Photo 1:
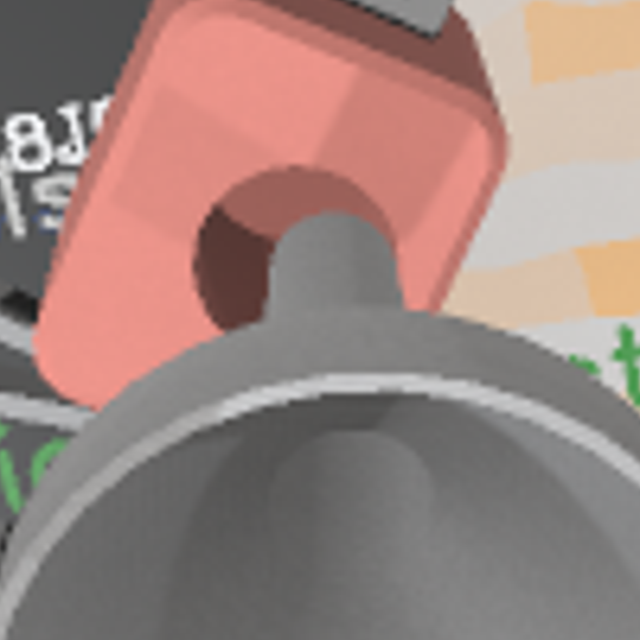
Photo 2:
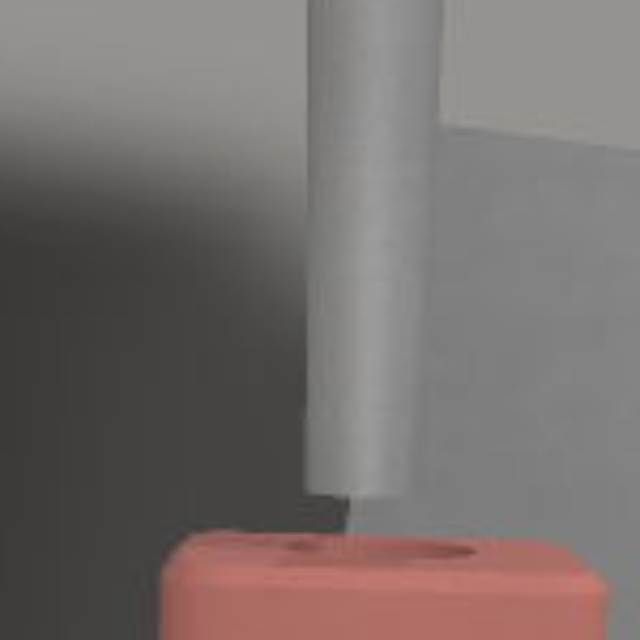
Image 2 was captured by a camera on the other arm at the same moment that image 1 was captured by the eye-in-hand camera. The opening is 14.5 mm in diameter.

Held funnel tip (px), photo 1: [332, 272]
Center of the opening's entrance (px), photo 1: [296, 265]
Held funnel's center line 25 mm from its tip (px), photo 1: [341, 383]
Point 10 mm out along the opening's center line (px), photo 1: [297, 304]
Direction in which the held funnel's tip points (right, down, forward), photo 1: [0.03, -0.24, 0.97]
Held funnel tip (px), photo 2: [362, 492]
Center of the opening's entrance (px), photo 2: [381, 548]
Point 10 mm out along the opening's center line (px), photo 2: [385, 417]
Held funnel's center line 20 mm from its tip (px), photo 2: [369, 233]
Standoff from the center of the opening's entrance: 4.1 mm
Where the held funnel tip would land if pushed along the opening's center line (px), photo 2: [360, 545]
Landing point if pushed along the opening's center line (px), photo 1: [331, 257]
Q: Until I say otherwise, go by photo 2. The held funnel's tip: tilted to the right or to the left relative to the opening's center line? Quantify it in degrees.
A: 0°
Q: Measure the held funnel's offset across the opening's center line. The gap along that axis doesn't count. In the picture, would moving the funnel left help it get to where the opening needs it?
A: No
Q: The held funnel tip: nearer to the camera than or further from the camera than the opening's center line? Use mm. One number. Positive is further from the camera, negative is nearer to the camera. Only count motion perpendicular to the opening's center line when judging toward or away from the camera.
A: 2.0
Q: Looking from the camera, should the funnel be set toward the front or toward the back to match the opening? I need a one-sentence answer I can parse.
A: It should be set toward the front.
